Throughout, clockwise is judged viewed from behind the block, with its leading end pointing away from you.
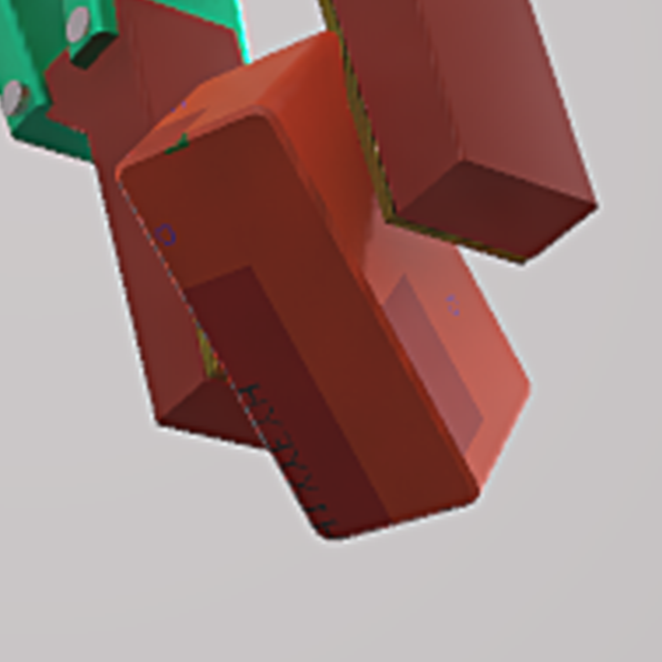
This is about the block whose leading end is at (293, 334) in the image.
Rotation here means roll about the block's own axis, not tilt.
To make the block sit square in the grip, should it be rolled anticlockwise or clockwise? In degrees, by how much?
19° clockwise
